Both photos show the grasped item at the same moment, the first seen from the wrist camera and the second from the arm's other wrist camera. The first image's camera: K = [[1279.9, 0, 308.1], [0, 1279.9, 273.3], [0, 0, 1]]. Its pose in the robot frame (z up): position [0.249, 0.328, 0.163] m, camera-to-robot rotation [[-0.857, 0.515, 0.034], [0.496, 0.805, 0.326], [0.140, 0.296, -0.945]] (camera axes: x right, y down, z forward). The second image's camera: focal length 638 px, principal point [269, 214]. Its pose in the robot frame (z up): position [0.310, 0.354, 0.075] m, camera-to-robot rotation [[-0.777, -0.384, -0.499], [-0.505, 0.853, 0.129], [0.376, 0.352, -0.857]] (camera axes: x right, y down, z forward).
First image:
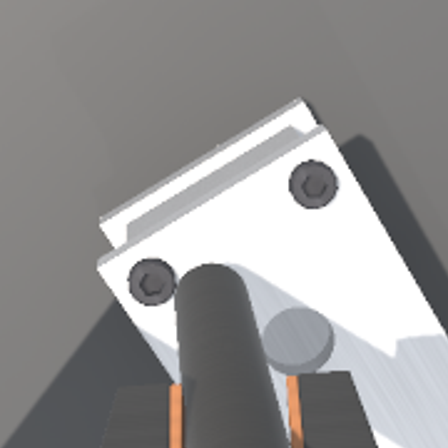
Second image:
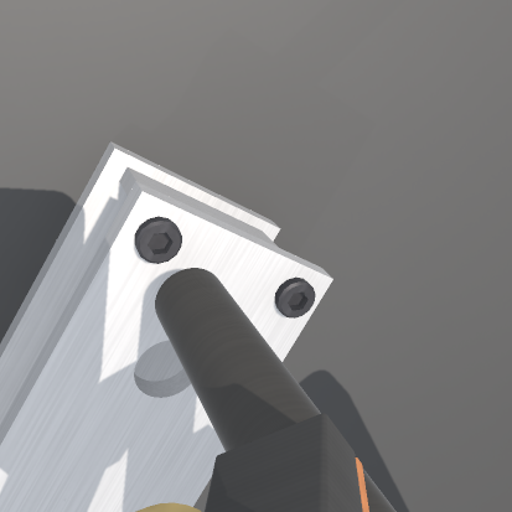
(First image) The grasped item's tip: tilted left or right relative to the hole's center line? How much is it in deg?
1° right
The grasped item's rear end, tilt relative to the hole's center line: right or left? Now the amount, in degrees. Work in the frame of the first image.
1° left
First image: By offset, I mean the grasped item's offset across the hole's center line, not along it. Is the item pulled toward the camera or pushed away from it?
pulled
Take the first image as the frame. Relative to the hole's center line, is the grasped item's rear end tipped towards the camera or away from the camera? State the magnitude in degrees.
1° towards
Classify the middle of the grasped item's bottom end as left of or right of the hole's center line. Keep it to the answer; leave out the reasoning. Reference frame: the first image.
left
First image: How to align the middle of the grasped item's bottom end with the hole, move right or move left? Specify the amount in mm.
10 mm right
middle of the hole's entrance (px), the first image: [298, 342]
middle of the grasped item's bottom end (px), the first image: [211, 298]
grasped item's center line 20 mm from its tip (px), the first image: [219, 346]
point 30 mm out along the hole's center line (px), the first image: [330, 425]
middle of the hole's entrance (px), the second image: [167, 369]
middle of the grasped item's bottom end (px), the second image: [189, 300]
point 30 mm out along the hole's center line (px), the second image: [226, 507]
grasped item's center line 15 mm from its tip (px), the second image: [223, 353]
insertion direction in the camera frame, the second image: [-0.38, -0.35, 0.86]
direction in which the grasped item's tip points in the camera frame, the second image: [-0.39, -0.33, 0.86]
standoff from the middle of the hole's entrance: 7 mm
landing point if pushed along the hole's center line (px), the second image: [178, 279]
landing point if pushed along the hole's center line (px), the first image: [208, 284]
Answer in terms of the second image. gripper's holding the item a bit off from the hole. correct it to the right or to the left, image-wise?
to the left
